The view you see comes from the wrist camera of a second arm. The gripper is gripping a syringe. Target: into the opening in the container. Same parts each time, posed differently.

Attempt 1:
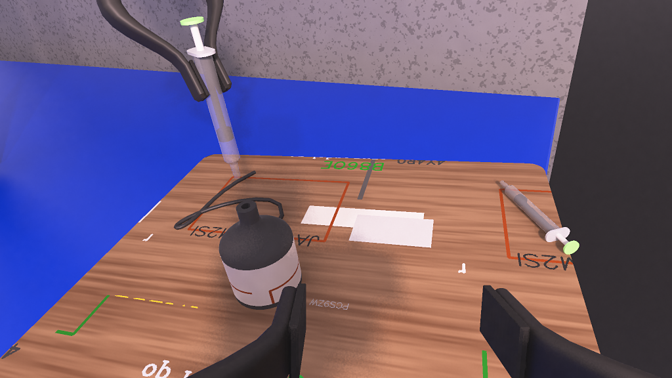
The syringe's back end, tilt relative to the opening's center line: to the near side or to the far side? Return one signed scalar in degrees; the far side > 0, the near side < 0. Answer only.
0
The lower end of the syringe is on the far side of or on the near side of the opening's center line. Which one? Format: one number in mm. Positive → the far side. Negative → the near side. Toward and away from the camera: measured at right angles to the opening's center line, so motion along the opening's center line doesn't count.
0
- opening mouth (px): [245, 206]
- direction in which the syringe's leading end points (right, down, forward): [0.11, 0.83, 0.55]

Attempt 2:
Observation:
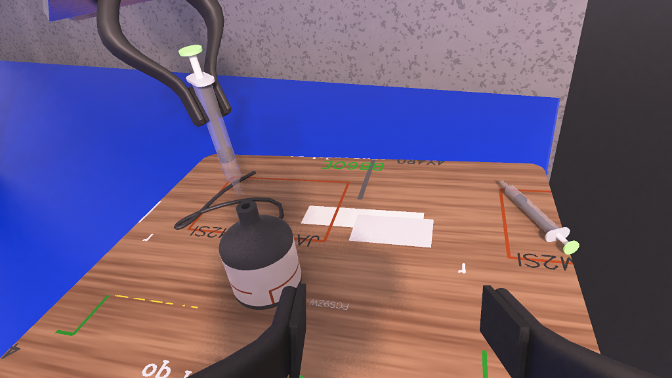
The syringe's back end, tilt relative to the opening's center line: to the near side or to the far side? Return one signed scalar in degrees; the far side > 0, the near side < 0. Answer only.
-4
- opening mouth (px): [245, 206]
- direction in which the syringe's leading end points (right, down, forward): [0.12, 0.78, 0.61]

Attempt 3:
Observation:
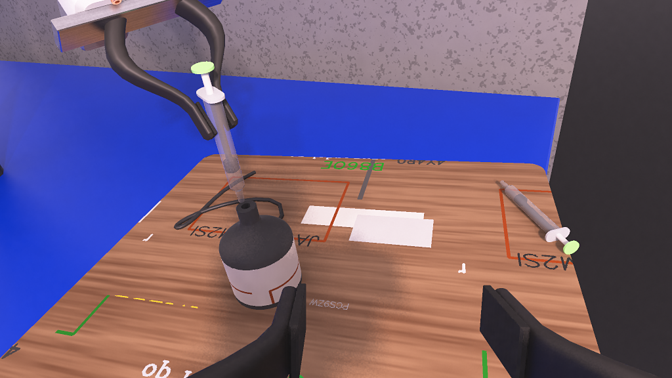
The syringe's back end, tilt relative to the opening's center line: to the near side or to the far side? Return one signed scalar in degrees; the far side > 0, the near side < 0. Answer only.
-8
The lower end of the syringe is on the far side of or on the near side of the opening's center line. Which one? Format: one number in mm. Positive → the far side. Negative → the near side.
4
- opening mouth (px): [245, 206]
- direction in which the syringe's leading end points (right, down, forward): [0.06, 0.75, 0.65]

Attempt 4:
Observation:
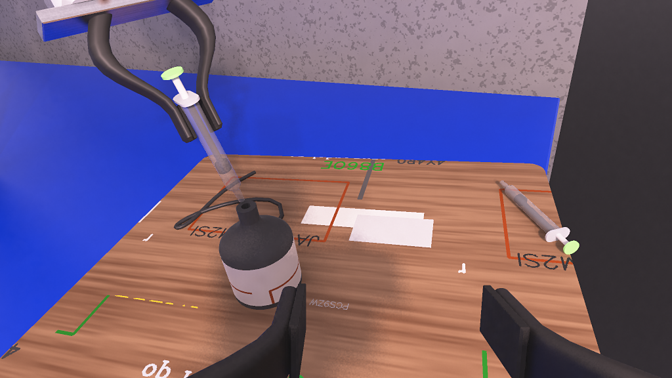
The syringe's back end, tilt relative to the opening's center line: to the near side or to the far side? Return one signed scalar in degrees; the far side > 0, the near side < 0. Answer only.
-4
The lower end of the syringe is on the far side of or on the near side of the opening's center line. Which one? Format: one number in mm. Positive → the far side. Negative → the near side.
6
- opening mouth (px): [245, 206]
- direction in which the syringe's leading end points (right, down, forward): [0.24, 0.73, 0.64]
